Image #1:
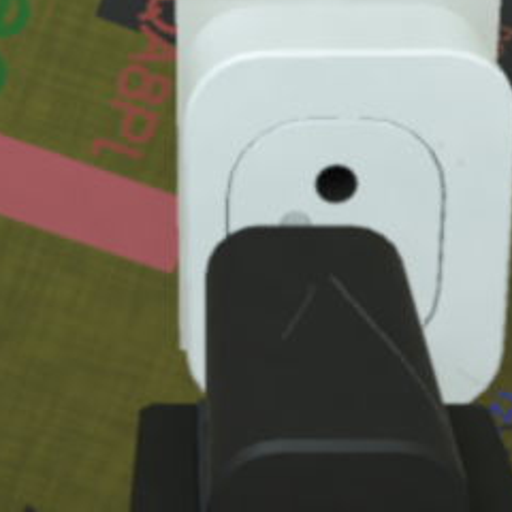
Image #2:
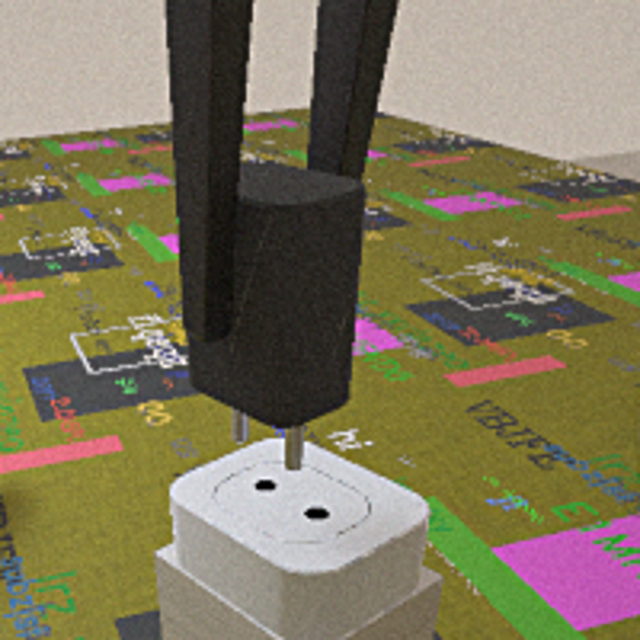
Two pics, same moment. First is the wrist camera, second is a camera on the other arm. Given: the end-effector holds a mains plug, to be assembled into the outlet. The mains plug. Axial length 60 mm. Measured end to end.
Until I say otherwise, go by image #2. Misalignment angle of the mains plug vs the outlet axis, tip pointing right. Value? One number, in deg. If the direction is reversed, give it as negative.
0
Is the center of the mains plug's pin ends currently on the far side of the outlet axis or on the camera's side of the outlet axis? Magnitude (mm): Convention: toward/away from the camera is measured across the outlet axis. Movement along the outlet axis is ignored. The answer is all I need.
camera's side, 4.0 mm
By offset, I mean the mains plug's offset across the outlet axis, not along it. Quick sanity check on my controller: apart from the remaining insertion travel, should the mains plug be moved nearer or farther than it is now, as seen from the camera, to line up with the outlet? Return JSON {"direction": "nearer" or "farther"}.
{"direction": "farther"}
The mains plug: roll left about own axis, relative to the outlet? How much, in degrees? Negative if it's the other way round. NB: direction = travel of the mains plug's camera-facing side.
1
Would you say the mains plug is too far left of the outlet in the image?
Yes
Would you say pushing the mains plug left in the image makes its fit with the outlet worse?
Yes
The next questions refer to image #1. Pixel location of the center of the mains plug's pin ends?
[293, 286]
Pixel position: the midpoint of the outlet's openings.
[334, 243]
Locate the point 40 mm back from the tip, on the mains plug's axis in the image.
[317, 472]
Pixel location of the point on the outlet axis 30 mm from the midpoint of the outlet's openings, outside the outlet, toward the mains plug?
[359, 353]
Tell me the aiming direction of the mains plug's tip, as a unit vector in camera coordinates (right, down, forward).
[0.01, -0.32, 0.95]
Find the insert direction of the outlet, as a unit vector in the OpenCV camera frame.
[0.00, -0.30, 0.95]
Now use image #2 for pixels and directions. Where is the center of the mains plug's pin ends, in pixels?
[266, 453]
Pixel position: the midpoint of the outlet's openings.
[290, 499]
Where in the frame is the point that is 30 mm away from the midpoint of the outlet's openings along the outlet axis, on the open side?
[293, 389]
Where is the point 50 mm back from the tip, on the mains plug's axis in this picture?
[269, 235]
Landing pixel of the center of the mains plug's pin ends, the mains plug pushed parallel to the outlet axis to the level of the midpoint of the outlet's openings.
[265, 507]
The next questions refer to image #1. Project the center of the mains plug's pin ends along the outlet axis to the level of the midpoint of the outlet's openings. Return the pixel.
[285, 234]
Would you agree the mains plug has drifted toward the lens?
Yes
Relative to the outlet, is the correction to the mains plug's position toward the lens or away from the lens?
Away from the lens
